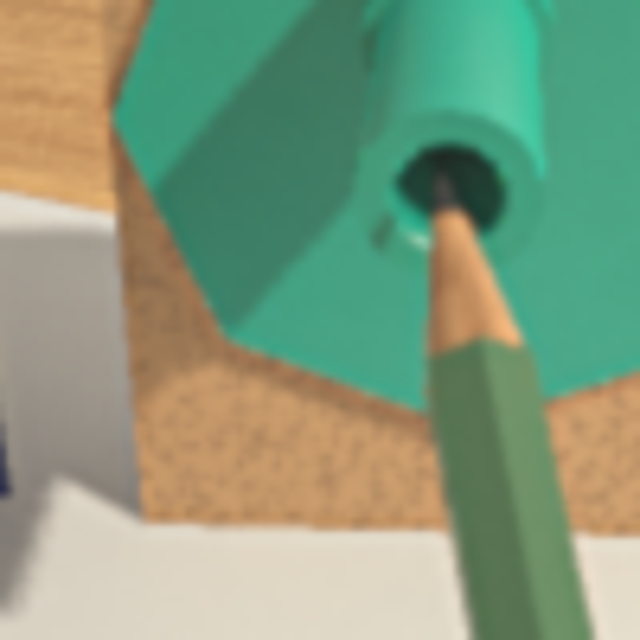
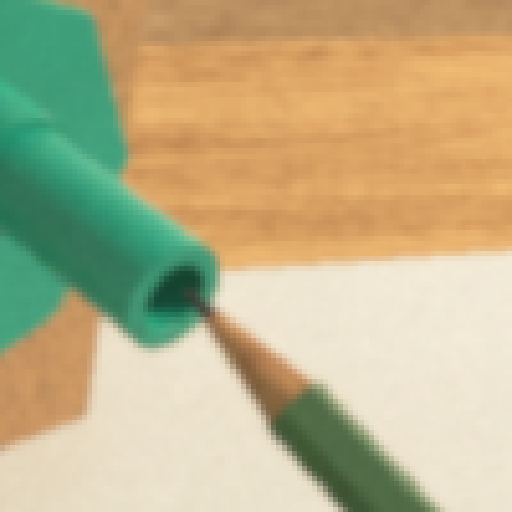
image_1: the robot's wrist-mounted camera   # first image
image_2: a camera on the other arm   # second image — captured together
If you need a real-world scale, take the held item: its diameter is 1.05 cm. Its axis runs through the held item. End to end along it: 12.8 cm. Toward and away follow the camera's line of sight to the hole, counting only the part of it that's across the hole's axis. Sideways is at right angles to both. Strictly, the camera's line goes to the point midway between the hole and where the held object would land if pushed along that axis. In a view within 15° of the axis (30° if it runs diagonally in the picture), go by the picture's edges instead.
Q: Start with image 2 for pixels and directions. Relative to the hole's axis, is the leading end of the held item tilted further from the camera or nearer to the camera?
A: nearer
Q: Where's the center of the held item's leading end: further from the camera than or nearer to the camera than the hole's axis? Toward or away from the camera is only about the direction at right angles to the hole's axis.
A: nearer
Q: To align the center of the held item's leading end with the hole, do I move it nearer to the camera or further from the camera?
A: further
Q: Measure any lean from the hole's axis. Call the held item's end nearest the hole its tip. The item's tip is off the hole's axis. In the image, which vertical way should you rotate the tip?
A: Down
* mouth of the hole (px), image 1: [448, 197]
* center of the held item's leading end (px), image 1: [439, 179]
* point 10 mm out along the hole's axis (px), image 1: [446, 247]
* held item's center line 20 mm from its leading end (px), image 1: [473, 352]
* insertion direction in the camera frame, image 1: [-0.04, -0.54, 0.84]
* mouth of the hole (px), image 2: [175, 297]
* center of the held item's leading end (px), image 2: [187, 291]
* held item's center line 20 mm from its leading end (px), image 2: [282, 393]
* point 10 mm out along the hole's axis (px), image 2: [220, 333]
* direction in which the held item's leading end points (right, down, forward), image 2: [-0.63, -0.69, 0.36]
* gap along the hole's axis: 3.0 mm
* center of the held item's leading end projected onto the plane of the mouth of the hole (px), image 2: [174, 280]
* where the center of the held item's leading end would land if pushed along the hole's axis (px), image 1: [440, 165]
